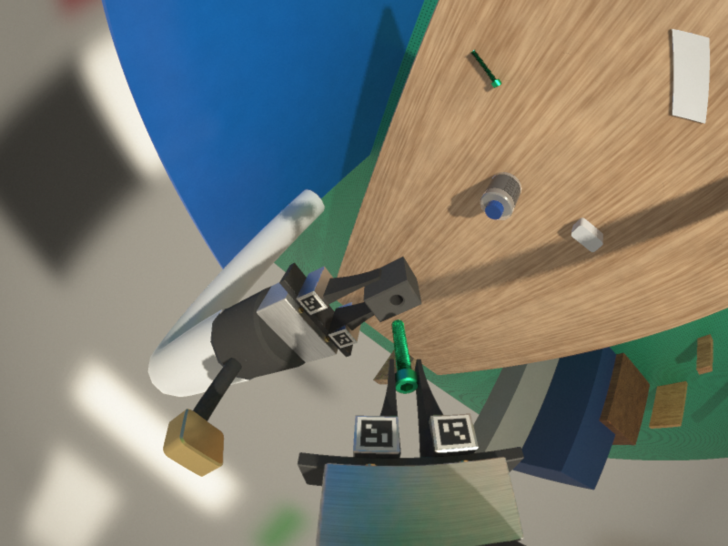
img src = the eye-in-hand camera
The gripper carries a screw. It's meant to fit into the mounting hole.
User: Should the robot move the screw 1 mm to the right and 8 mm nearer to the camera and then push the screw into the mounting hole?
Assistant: Not yet. Swing the screw's rear end 3° to the left and 2° further from the camera, pivoting on its tip. Then make that move, and slide it straight in.
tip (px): (397, 324)
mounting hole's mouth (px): (396, 301)
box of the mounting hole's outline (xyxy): [390, 295, 403, 306]
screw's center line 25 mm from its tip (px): (401, 351)
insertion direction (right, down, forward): [0.02, -0.51, 0.86]
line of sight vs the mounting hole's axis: 37°
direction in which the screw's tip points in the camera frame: [-0.02, -0.47, 0.88]
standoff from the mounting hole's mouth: 14 mm
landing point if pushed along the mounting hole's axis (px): (396, 310)
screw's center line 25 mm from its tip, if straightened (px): (399, 353)
